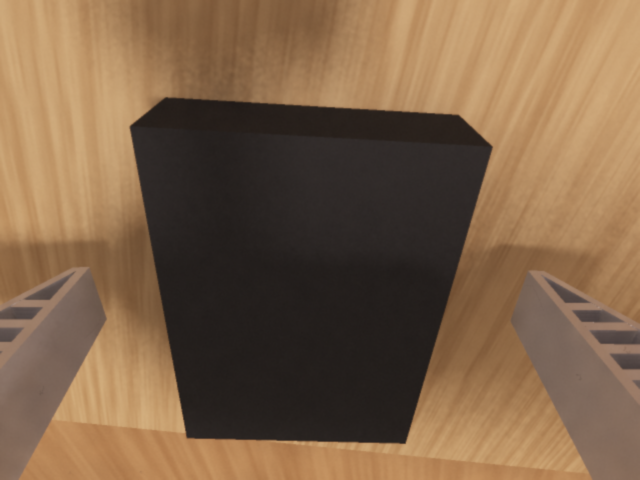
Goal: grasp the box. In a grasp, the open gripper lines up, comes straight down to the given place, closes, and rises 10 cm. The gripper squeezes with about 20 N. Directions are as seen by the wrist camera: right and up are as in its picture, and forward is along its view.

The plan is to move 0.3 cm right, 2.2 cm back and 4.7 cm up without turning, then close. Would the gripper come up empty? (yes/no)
yes

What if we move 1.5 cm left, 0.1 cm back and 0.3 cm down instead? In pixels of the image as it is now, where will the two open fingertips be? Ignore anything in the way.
(34, 306) and (459, 309)
